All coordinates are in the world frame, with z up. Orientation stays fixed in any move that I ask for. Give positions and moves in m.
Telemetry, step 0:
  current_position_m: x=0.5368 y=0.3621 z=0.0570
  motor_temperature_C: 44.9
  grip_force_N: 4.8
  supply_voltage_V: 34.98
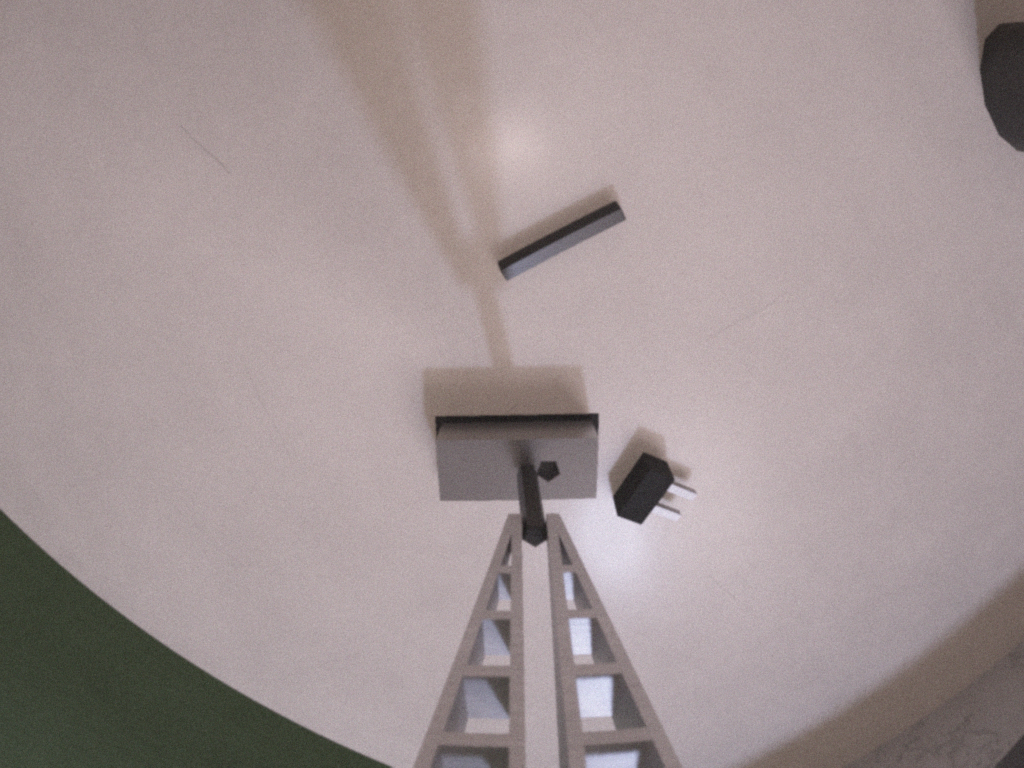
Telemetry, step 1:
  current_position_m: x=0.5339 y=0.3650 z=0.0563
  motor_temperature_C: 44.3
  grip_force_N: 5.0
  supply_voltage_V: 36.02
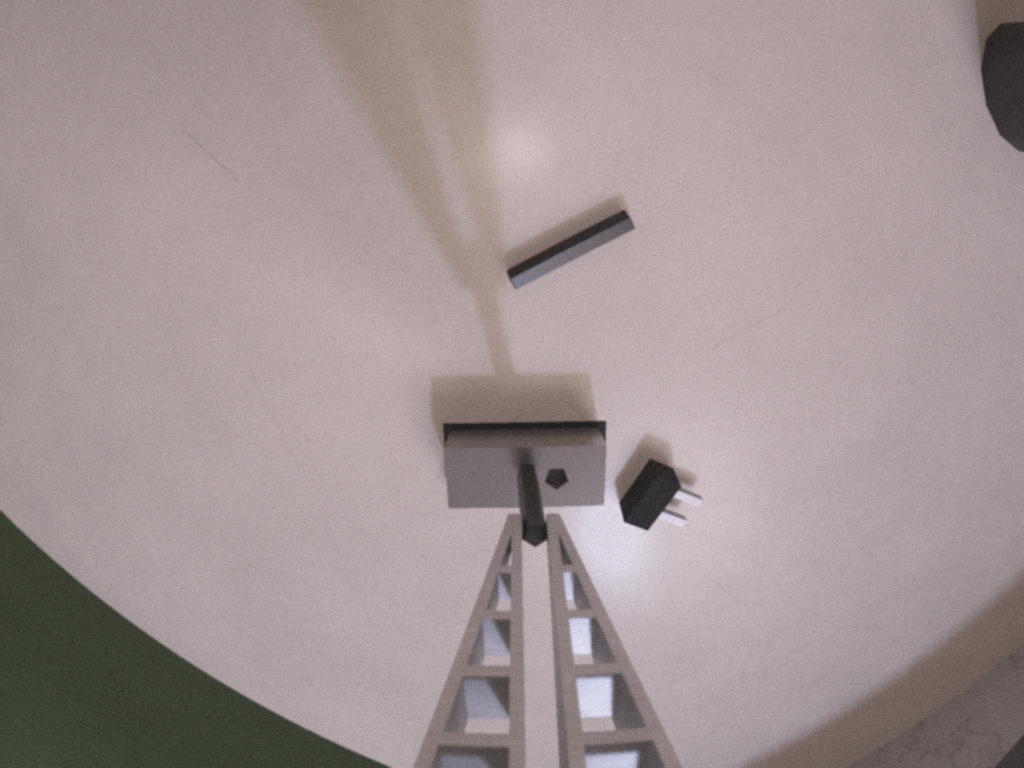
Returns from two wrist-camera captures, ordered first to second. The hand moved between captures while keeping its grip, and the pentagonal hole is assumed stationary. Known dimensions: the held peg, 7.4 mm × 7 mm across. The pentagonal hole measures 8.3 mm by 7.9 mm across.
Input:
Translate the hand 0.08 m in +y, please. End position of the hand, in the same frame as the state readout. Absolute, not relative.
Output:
x=0.5339 y=0.4450 z=0.0563
